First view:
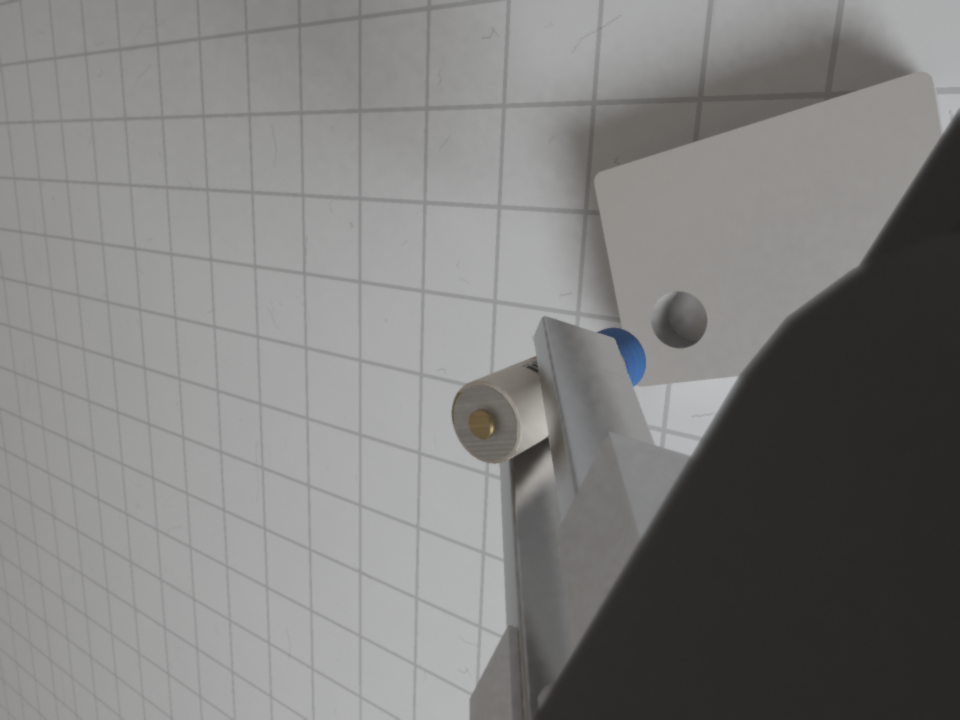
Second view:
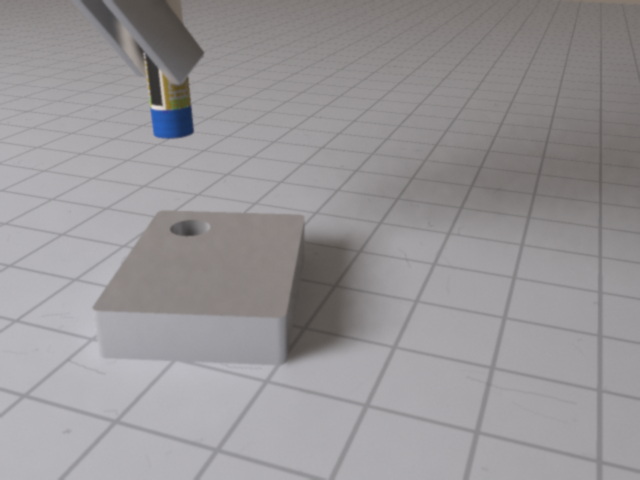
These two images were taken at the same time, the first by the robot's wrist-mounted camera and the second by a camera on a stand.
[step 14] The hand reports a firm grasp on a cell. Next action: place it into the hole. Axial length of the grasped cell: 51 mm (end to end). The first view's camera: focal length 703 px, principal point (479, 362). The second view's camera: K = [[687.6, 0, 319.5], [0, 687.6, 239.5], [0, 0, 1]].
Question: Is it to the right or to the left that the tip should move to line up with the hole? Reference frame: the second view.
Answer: Right

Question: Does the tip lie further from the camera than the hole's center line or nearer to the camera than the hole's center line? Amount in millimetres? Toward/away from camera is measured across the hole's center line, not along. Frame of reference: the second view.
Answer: 3 mm further

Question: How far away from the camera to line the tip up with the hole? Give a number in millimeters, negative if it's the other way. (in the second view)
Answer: -3
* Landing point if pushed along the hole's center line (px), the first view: (672, 335)
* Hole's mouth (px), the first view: (678, 320)
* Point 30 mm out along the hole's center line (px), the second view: (184, 151)
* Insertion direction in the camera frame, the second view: [-0.01, 0.90, 0.43]
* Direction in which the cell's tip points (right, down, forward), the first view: [0.59, -0.21, 0.78]
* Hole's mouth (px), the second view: (190, 227)
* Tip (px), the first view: (616, 359)
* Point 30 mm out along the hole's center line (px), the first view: (632, 337)
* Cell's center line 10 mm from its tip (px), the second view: (170, 106)
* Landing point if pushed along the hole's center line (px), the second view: (181, 225)

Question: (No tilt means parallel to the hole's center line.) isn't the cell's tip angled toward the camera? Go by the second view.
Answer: yes

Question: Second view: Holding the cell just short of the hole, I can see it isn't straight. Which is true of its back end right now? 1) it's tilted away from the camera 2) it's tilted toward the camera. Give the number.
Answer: 1
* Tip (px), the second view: (174, 134)
